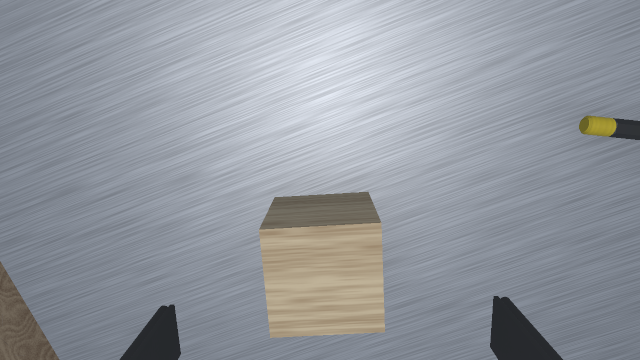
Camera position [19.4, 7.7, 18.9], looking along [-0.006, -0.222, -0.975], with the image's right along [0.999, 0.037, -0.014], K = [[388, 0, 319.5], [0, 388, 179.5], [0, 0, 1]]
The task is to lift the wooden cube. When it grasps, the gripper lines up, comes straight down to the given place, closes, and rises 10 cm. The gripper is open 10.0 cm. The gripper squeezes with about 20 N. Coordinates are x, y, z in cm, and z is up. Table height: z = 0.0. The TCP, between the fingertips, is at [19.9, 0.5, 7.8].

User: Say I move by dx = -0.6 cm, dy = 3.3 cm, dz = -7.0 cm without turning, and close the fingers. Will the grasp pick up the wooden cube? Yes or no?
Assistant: No

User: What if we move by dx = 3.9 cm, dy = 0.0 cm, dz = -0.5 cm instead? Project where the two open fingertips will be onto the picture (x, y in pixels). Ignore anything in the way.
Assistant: [300, 325] and [605, 318]
